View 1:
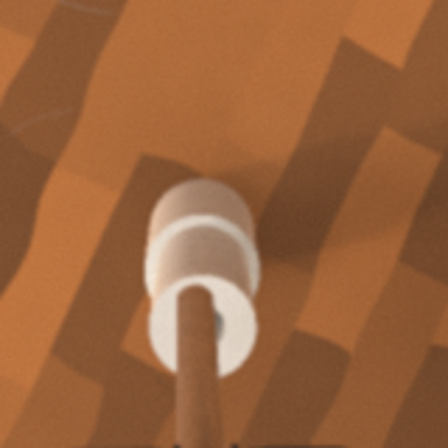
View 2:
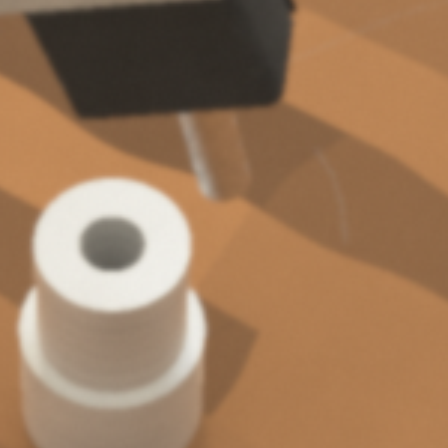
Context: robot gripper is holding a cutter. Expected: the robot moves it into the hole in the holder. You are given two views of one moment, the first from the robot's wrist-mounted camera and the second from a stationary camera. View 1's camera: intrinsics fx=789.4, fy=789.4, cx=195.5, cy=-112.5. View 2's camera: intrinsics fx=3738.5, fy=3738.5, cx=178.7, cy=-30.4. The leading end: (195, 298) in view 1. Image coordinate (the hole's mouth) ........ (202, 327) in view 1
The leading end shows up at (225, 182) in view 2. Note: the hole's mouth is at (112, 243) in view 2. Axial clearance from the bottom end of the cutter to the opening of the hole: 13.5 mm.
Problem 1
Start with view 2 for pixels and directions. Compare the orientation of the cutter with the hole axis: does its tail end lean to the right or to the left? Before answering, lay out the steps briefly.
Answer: Leading end at (225, 182)
10 mm back along its center line: (211, 133)
If it were straight, that would be at (227, 132)
The difference has a component of 16.2 px to the left
At about 9.03 px/mm, that's 16.2 / 9.03 = 1.8 mm
Its tail end leans asin(1.8 / 10) = 10° that way, so its leading end points to the right
So: left
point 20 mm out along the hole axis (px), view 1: (203, 409)
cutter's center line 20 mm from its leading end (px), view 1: (199, 410)
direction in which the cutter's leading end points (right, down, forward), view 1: [-0.03, -0.21, 0.98]
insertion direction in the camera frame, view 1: [0.00, -0.03, 1.00]
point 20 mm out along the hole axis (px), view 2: (112, 145)
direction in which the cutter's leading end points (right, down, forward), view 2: [0.16, 0.59, 0.79]
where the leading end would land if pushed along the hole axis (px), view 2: (222, 248)
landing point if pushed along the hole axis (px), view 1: (195, 254)
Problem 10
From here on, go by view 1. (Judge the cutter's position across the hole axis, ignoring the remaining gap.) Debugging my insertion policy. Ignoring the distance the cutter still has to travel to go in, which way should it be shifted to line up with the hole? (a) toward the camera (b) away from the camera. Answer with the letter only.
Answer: b
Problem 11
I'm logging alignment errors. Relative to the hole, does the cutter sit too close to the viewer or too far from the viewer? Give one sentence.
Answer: It sits too close to the viewer.
